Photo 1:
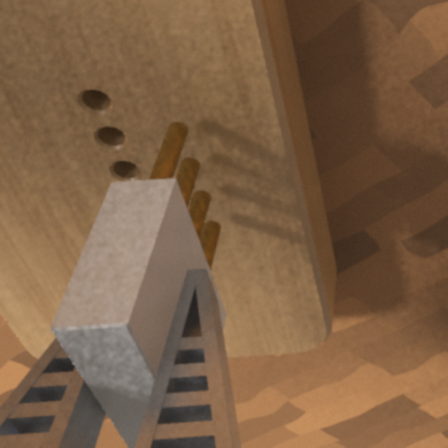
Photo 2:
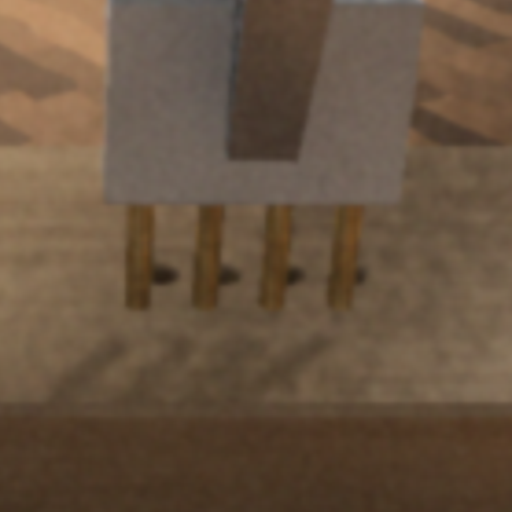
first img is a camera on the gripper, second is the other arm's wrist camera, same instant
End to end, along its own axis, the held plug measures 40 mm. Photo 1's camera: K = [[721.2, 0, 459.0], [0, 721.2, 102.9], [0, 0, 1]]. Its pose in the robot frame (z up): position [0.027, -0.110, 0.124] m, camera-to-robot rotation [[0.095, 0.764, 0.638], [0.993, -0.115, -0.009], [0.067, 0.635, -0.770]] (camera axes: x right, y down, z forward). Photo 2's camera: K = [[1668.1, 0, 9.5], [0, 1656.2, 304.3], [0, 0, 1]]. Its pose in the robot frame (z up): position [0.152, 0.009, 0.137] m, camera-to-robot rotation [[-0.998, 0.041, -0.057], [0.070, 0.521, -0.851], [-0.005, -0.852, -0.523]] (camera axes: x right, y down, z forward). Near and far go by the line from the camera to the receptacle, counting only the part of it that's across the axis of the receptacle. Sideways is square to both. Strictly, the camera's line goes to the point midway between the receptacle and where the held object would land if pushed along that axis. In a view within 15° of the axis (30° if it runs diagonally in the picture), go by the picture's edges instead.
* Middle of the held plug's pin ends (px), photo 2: (238, 304)
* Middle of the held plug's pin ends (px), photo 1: (196, 180)
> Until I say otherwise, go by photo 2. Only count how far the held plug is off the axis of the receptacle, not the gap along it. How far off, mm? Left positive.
1.6 mm
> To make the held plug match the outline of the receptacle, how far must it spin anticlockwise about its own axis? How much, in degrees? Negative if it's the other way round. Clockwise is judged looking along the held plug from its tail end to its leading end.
0
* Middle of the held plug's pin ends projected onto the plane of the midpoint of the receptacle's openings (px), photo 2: (236, 329)
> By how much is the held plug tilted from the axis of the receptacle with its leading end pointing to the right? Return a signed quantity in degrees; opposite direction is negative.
0
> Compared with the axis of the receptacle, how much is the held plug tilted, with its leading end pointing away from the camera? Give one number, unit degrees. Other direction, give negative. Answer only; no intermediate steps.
0
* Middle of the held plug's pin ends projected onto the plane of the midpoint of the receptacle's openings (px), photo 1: (200, 165)
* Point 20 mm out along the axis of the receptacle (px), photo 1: (79, 245)
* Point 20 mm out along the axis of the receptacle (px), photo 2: (265, 132)
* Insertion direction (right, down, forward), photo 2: [0.01, 0.85, 0.52]
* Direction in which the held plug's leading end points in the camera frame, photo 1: [-0.07, -0.63, 0.77]
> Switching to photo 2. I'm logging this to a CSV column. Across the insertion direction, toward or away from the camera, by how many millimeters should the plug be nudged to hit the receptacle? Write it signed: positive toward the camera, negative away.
-13.7
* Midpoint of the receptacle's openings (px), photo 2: (253, 274)
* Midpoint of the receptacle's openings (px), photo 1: (118, 155)
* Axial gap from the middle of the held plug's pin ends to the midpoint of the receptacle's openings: 3.7 mm
